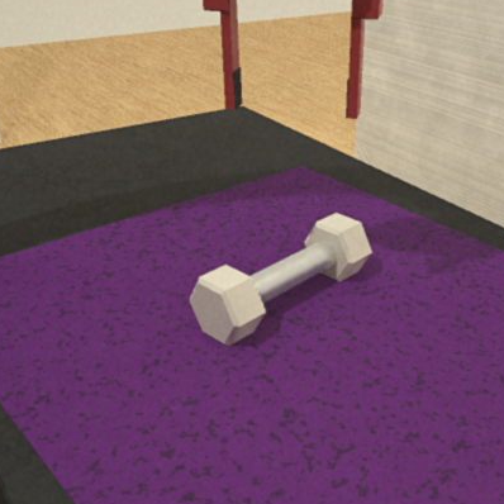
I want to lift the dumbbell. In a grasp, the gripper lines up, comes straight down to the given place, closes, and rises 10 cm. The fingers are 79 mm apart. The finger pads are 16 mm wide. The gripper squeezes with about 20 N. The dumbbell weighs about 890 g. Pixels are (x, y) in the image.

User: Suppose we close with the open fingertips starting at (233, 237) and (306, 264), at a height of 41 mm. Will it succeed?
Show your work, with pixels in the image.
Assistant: Way in: clear.
Between the pads: nothing. They close 4 mm short of it.
Answer: No.
